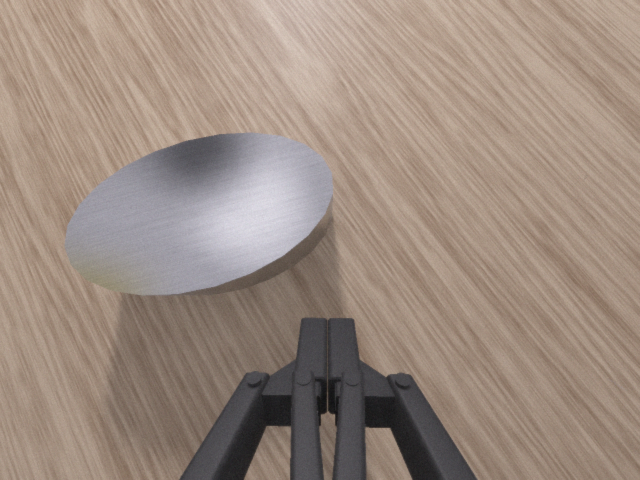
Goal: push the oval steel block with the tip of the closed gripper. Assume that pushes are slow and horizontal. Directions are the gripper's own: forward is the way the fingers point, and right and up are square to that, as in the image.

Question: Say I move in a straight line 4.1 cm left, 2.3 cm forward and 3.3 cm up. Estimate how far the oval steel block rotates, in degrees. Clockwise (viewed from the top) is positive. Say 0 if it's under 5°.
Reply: 0
